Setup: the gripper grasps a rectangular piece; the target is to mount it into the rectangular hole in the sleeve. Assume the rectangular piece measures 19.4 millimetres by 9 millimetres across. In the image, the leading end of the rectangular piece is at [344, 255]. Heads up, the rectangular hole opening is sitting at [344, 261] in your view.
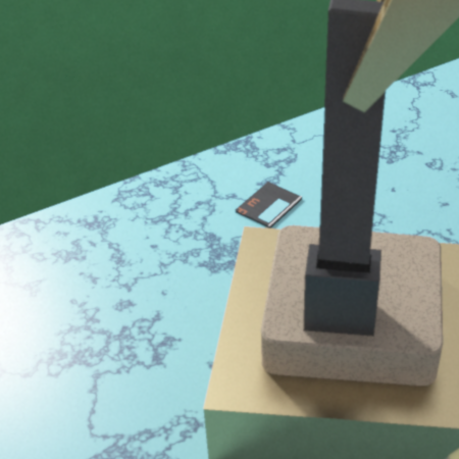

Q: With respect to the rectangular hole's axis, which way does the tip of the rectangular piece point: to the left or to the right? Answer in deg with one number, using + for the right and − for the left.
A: 0
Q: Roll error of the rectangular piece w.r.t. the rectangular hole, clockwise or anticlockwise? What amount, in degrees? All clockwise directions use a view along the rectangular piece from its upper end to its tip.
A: 2 degrees clockwise
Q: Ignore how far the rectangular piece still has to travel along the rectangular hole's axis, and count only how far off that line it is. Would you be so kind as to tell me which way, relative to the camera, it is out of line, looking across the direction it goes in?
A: Away from the camera
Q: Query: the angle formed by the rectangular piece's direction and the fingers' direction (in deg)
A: 24
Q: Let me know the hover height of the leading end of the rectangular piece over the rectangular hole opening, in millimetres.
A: 2.3
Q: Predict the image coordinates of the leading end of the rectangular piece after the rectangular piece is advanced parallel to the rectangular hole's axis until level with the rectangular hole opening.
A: [344, 259]
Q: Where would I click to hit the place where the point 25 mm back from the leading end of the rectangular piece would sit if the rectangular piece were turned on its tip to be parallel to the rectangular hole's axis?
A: [348, 204]
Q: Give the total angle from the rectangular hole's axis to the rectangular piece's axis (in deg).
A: 0
